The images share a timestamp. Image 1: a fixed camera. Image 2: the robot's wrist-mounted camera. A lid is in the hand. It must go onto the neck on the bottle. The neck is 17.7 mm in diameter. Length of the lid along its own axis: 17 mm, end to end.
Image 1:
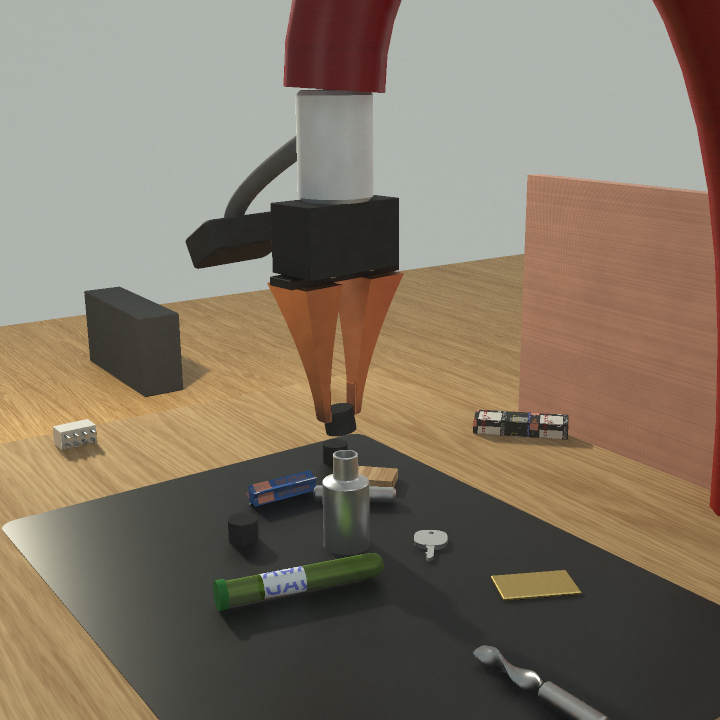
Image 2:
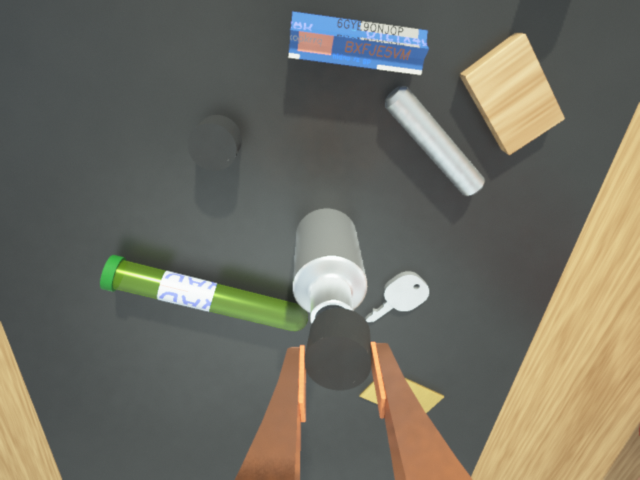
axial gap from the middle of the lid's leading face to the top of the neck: 15.1 mm
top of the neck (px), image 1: (345, 454)
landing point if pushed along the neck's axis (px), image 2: (337, 306)
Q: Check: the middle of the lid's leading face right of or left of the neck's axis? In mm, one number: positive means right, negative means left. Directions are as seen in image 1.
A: -2.5
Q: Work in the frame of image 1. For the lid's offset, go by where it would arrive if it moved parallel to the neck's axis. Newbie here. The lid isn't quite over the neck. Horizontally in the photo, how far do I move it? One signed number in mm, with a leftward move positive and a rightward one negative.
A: -2.5 mm
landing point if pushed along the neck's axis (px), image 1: (341, 451)
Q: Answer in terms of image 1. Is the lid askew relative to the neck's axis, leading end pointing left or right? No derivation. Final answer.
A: right
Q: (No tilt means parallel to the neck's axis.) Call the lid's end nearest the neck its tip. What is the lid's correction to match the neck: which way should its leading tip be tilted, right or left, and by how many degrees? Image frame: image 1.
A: Left, 9 degrees
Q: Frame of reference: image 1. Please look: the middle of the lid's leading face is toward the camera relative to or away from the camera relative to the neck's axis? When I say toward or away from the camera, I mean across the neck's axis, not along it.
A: away
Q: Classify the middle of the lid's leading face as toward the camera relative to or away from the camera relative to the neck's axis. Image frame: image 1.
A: away
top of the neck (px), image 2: (332, 318)
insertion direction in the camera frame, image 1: [0.01, 0.96, 0.28]
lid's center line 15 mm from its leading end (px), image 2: (337, 360)
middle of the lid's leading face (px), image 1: (341, 430)
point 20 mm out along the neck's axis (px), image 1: (345, 427)
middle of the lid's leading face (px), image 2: (340, 332)
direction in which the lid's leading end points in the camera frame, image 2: [0.09, -0.38, 0.92]
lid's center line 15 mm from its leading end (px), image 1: (337, 410)
